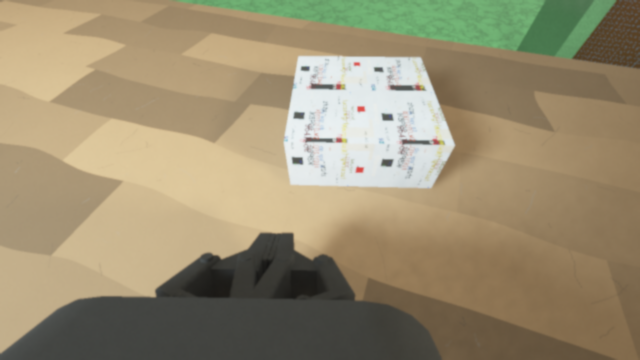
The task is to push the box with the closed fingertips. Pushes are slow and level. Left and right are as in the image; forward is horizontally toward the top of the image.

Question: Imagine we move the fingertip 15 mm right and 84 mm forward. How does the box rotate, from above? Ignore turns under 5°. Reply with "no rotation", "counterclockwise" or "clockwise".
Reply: clockwise

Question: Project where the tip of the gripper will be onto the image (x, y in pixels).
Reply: (312, 135)

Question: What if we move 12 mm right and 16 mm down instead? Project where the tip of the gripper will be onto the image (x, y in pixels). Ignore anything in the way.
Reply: (304, 265)

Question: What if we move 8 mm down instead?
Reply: (279, 259)

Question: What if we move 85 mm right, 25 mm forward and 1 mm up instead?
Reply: (440, 208)
